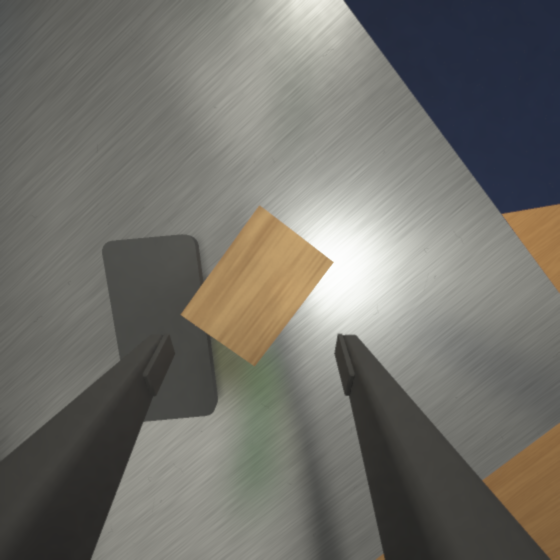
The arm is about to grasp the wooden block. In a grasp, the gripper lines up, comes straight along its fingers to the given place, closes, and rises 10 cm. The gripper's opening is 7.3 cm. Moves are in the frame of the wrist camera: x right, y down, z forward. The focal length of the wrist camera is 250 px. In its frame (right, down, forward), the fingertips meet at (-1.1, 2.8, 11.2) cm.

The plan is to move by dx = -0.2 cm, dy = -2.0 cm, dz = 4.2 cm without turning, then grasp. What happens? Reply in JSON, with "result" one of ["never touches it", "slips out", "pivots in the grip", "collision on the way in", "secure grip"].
{"result": "collision on the way in"}
